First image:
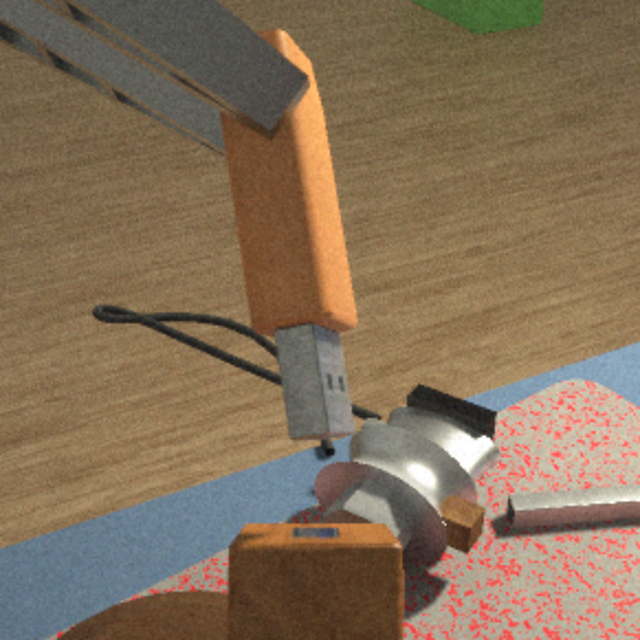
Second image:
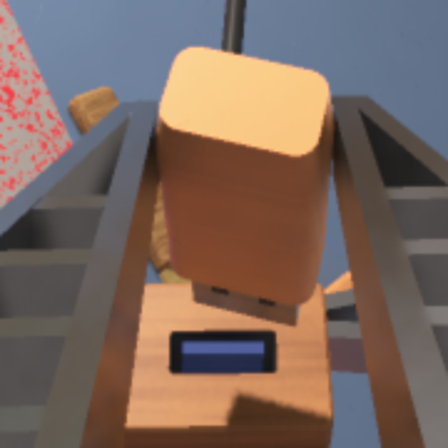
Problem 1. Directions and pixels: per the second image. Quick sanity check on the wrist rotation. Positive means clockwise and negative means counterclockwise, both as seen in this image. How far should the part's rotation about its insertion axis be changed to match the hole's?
-15°
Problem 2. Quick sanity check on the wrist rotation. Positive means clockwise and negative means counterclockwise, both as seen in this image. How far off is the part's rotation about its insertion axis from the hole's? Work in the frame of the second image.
15°
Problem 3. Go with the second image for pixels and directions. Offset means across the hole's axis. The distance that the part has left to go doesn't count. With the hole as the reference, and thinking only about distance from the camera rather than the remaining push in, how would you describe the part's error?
Further from the camera than the target
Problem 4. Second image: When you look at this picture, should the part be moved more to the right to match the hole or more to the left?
left
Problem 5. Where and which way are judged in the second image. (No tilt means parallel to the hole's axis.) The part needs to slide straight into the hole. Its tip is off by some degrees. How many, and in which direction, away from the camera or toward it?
9 degrees, away from the camera.
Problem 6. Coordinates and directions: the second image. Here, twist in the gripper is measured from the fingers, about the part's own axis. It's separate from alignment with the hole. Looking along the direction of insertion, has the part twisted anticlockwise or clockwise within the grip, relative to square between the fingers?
clockwise
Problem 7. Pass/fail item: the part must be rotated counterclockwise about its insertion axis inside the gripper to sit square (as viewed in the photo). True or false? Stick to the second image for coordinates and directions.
True
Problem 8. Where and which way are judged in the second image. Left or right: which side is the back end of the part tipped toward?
Left
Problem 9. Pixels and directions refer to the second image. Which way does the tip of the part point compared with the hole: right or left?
Right
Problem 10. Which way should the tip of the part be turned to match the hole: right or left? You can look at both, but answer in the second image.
Left
